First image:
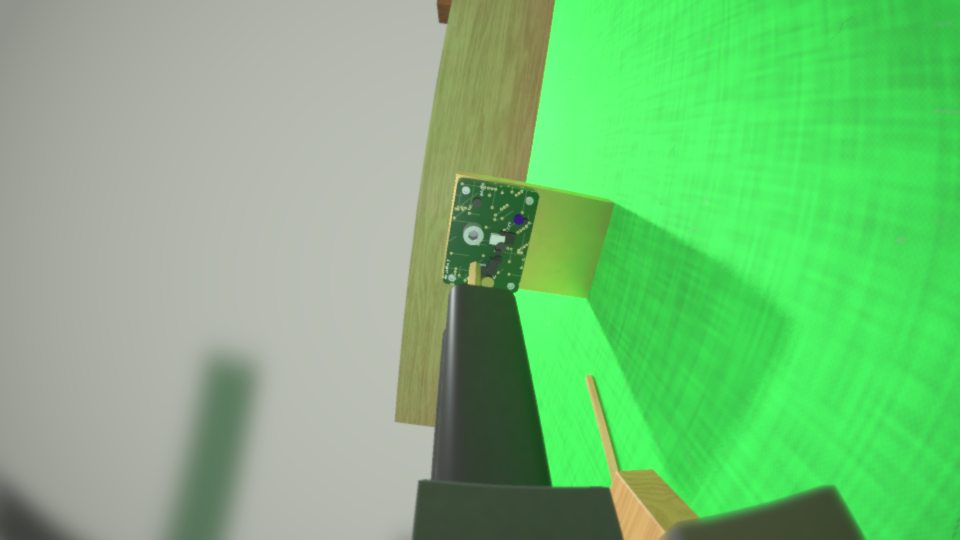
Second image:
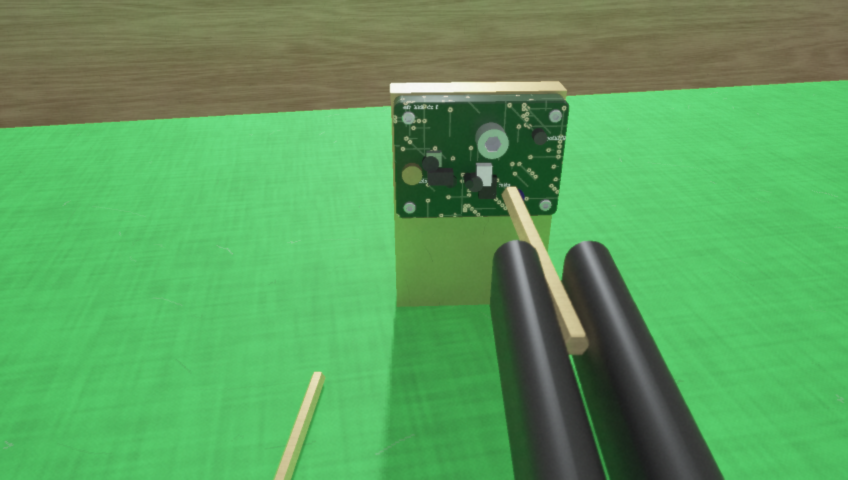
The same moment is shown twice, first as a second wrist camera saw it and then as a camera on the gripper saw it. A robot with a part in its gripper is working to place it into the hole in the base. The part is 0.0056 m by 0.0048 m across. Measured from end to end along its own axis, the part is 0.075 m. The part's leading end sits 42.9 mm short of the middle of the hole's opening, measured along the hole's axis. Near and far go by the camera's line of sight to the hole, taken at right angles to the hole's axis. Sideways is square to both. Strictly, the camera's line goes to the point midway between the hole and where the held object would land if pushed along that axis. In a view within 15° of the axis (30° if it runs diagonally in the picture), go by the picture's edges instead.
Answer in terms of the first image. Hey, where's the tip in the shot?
[475, 266]

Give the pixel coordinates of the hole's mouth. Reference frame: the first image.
[473, 235]

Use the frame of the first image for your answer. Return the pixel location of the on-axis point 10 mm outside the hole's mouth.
[473, 241]

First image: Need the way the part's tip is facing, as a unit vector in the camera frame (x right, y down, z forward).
[0.02, -0.42, 0.91]

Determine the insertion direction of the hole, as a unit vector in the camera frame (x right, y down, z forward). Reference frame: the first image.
[-0.02, -0.42, 0.91]

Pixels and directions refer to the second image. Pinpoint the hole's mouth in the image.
[493, 144]

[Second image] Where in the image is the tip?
[510, 194]

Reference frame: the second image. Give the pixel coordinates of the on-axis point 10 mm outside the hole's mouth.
[497, 154]

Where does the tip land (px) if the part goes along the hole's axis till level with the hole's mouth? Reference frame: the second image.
[490, 144]

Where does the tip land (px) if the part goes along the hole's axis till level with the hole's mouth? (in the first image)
[473, 237]

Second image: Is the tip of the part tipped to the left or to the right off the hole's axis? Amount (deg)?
Left, 0.9 deg

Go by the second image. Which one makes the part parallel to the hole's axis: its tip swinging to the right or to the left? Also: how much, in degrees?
Right, 0.9 deg

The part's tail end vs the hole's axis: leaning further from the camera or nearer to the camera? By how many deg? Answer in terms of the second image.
Nearer, 2.2 deg

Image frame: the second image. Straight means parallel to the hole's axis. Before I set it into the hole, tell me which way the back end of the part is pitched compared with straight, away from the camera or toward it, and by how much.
Toward the camera by 2.2°

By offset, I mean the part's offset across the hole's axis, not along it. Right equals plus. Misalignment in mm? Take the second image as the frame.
-0.8 mm

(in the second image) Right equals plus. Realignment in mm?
0.8 mm
